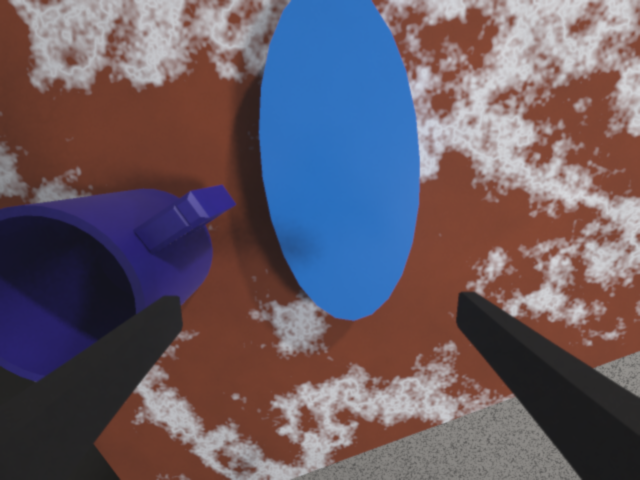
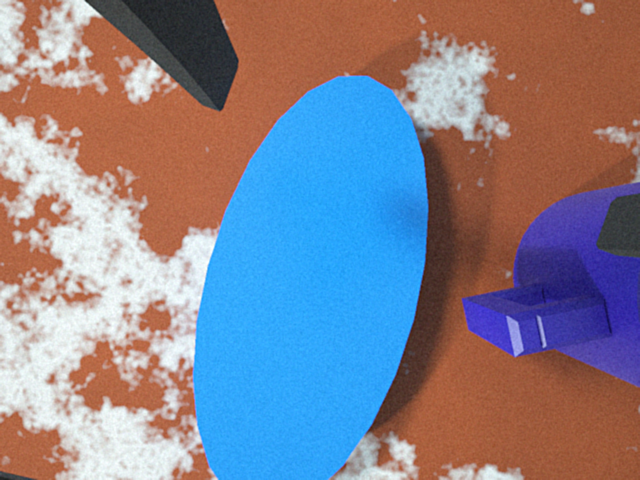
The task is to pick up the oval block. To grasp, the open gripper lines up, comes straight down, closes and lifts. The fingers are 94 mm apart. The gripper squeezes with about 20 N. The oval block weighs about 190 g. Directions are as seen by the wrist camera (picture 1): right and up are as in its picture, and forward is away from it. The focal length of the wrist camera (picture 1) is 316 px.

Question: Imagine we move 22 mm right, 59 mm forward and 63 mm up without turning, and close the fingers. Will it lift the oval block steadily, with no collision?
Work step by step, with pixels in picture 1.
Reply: Open fingertips: [272, 166] and [450, 164]
Their height above the table: 10 mm
Way in: a finger hits the oval block at [270, 176].
Answer: No

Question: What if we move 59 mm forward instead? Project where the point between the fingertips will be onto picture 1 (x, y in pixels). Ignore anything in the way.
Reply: [319, 284]

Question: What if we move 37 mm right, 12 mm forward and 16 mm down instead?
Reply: [417, 343]

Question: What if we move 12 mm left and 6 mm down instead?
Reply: [284, 325]

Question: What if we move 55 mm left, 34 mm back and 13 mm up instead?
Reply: [83, 286]
